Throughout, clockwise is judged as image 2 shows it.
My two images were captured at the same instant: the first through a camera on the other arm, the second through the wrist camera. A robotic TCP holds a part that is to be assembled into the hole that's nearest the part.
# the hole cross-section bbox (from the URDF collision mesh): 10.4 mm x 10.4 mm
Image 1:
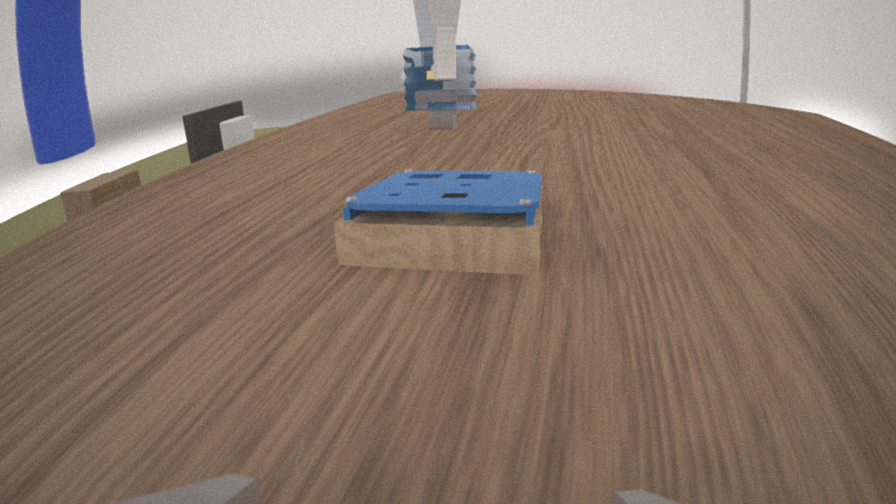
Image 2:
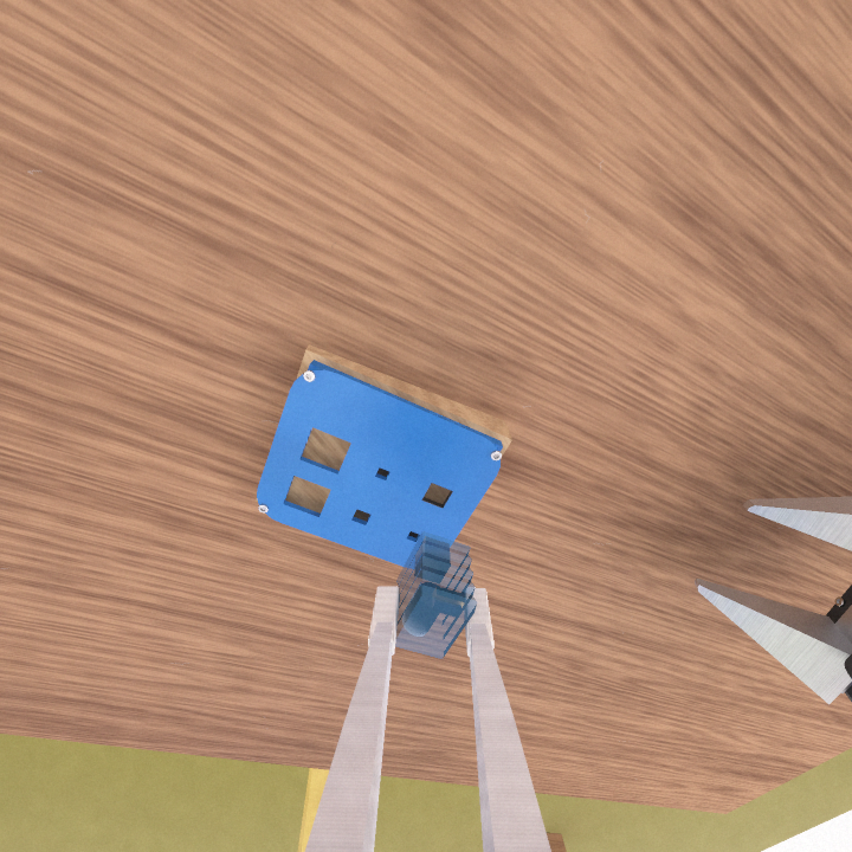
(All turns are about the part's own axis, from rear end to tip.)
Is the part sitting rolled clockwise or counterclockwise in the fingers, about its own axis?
Clockwise
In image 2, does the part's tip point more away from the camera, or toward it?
Away
